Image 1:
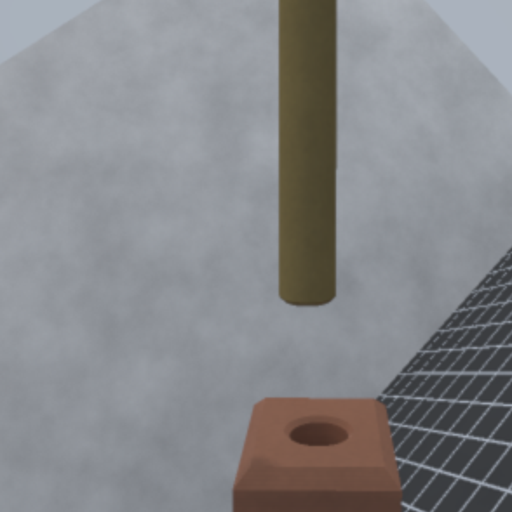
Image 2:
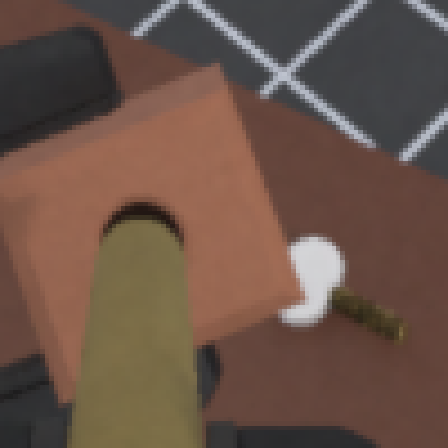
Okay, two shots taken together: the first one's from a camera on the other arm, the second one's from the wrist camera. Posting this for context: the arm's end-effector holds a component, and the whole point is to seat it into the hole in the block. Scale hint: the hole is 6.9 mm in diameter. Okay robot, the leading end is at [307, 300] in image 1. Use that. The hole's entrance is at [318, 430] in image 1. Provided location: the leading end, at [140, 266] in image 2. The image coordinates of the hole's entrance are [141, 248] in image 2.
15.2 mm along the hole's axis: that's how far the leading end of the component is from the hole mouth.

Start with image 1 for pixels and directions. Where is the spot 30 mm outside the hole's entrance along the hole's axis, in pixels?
[319, 173]
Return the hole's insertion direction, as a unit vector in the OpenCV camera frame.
[0.00, 1.00, 0.04]
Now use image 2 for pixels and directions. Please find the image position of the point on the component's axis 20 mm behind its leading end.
[138, 329]
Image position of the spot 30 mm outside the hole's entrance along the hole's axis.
[139, 335]
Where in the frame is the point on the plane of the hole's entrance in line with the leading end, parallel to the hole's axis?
[141, 229]
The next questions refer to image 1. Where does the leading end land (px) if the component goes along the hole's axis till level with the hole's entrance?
[307, 428]
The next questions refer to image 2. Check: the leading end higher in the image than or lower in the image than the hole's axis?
Higher
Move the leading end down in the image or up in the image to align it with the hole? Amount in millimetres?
Down, 1 mm
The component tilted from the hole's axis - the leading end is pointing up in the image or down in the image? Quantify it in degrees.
0°
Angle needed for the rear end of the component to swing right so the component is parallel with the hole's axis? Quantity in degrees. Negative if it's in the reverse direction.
0
